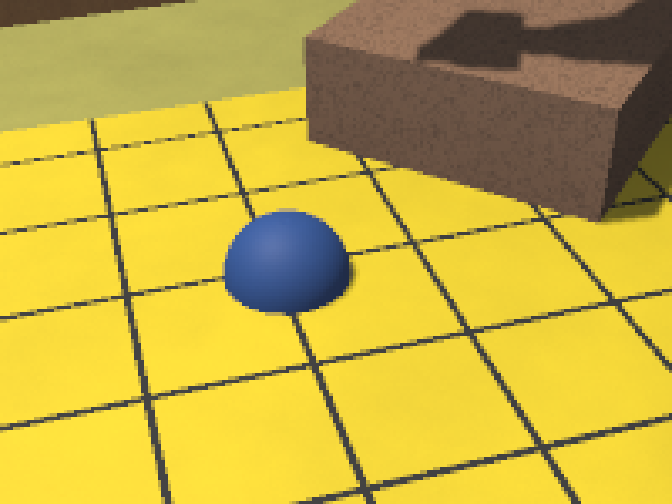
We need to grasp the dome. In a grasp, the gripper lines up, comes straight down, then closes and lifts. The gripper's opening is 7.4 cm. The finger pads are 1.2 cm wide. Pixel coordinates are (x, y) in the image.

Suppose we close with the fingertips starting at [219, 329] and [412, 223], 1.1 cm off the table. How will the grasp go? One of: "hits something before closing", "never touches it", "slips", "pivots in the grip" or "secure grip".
slips
